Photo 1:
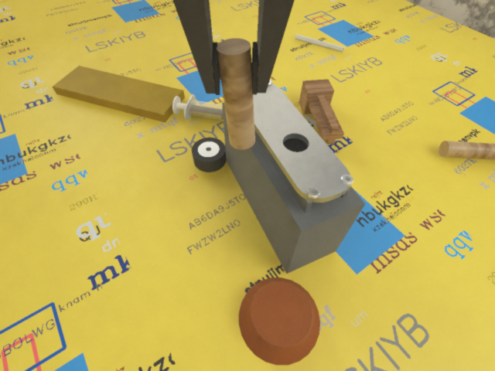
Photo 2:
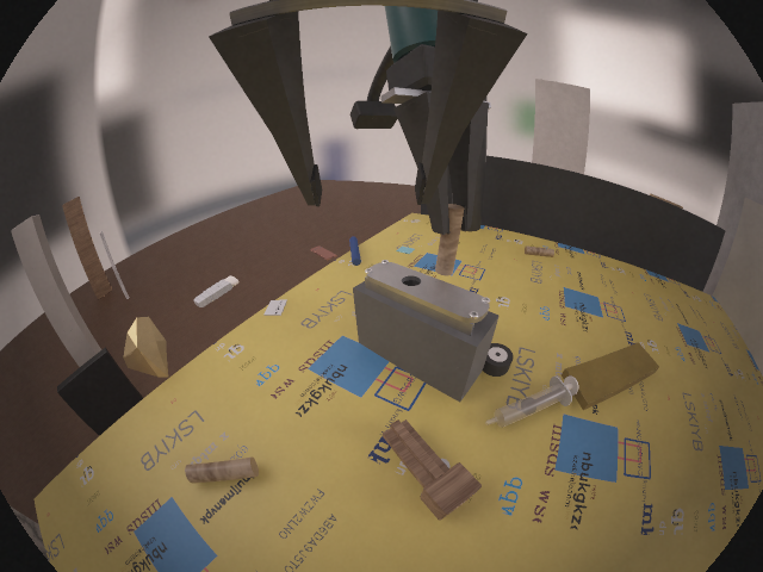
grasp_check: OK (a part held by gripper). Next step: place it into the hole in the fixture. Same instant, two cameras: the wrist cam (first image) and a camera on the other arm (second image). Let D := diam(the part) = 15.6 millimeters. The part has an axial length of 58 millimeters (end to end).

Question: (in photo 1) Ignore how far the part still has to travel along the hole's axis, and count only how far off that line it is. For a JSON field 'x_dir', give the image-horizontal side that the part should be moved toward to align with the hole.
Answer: right
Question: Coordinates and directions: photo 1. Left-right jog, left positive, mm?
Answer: -32.6 mm
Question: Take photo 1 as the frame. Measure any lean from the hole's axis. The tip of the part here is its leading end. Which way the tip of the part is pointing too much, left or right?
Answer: It points too much to the right.
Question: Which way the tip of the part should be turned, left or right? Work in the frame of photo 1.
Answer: It should be turned to the left.
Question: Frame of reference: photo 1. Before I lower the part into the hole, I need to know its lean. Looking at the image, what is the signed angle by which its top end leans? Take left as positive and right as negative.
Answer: 4°
